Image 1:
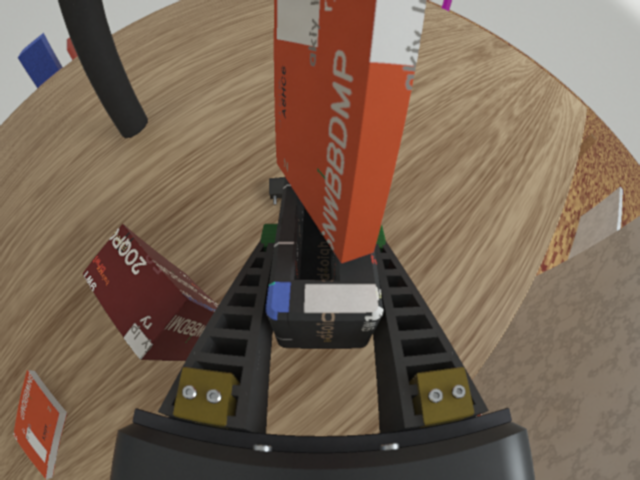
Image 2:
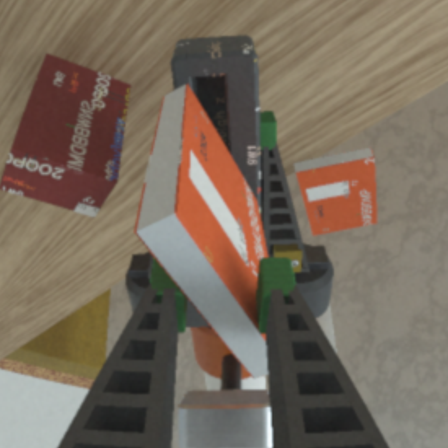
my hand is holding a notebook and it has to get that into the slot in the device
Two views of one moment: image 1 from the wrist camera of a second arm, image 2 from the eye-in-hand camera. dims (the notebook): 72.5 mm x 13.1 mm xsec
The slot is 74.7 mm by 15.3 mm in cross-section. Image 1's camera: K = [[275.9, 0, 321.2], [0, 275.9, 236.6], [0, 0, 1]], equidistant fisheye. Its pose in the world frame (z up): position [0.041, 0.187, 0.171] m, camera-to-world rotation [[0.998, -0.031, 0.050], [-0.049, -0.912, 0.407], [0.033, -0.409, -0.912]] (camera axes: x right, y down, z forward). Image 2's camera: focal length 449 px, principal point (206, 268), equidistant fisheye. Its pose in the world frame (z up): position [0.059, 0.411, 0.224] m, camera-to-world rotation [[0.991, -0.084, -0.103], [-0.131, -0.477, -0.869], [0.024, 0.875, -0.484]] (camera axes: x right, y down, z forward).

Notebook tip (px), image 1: (315, 200)
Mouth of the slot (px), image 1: (316, 207)
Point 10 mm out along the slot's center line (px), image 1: (316, 190)
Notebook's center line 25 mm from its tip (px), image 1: (318, 149)
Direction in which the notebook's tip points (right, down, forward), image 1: [-0.05, 0.71, 0.70]
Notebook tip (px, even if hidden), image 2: (213, 150)
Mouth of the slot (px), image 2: (213, 146)
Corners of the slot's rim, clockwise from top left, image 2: (191, 78), (224, 75), (232, 206), (204, 207)
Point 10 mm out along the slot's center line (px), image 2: (213, 156)
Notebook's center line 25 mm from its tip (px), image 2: (214, 174)
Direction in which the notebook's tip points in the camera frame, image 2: [-0.01, -0.64, 0.77]
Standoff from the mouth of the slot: 4.1 mm
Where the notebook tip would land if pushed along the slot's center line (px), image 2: (213, 146)
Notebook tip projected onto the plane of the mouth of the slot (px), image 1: (315, 207)
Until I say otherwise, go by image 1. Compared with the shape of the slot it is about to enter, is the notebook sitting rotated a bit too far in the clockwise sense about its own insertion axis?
No
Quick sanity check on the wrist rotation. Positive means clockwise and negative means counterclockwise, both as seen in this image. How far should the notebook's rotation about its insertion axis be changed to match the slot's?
25°
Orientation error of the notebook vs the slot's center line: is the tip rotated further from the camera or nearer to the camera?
Nearer
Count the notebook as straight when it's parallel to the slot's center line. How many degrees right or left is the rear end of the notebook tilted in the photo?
2° right.
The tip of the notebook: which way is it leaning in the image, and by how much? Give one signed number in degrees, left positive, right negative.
2°
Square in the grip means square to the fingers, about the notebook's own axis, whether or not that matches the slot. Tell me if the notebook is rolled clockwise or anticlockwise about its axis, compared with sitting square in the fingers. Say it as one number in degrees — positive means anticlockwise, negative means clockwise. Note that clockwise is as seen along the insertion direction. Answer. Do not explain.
+29
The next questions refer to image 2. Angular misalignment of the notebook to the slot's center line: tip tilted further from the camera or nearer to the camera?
Further
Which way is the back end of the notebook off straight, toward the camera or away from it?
Toward the camera, by 4°.
